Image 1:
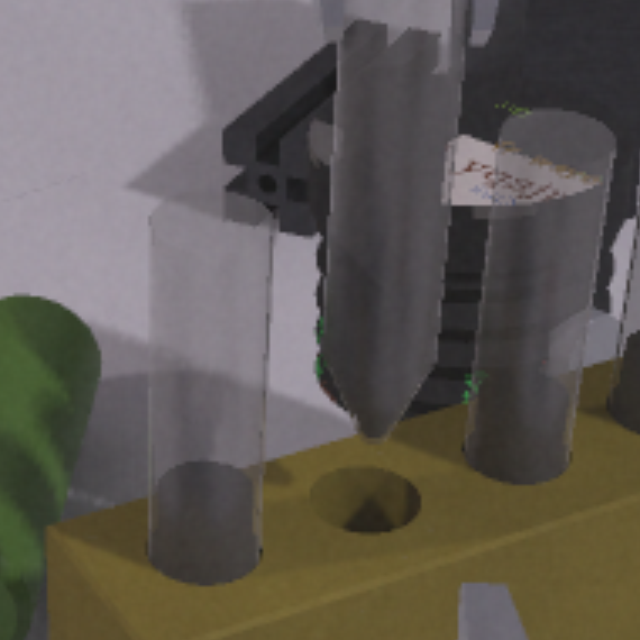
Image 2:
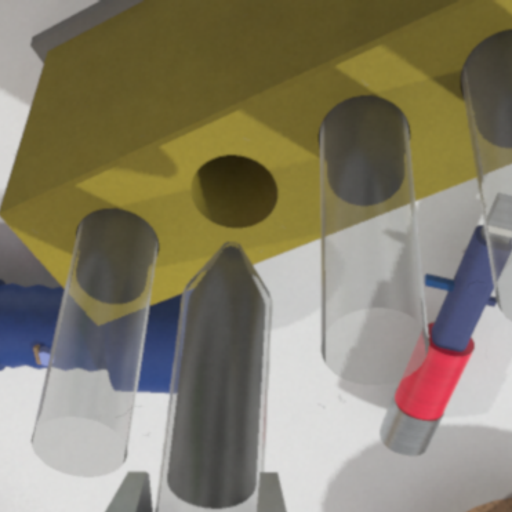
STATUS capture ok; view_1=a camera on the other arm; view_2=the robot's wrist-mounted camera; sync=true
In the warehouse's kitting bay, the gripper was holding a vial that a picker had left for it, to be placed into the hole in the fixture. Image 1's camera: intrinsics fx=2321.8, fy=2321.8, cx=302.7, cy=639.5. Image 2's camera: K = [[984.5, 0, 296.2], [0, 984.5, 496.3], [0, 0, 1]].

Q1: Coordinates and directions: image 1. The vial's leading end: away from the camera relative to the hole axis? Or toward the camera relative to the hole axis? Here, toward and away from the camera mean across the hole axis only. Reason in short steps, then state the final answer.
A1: Image 1: tip at (373, 436), hole at (365, 499)
Image 2: tip at (232, 249), hole at (234, 192)
Let g be the gap along the axis, d the offset away from image 1's camera, and s the offset to the right in image 1
s ≈ 0.3 mm
In image 1 it looks 7.7 mm out along the axis: 0.8 g + 0.6 d = 7.7
In image 2 it looks 8.7 mm out along the axis: 0.59 g - 0.8 d + 0.01 s = 8.7
Solving: g = 11.4 mm, d = -2.4 mm
Answer: toward

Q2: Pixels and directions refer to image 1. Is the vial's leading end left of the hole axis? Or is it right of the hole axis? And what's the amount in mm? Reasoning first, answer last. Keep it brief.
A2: Tip at (373, 436), hole at (365, 499)
Gap along the axis ≈ 11.4 mm
Pushed straight in, it lands at (367, 510)
Its miss has a component of 2.6 px right
Scale that way ≈ 7.91 px/mm
Offset = 2.6 / 7.91 = 0.3 mm
Answer: right, 0.3 mm

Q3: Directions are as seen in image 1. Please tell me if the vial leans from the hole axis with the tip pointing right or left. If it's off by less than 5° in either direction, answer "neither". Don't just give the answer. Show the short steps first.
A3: Tip at (373, 436)
50 mm back along its center line: (400, 61)
If it were straight, that would be at (403, 61)
The difference has a component of 2.8 px left
At about 9.18 px/mm, that's 2.8 / 9.18 = 0.3 mm
Its back end leans asin(0.3 / 50) = 0° that way
Answer: neither
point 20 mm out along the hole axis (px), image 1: (375, 367)
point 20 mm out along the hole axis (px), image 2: (228, 274)
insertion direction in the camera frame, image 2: [0.01, -0.80, 0.60]
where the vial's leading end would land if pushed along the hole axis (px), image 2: (235, 205)
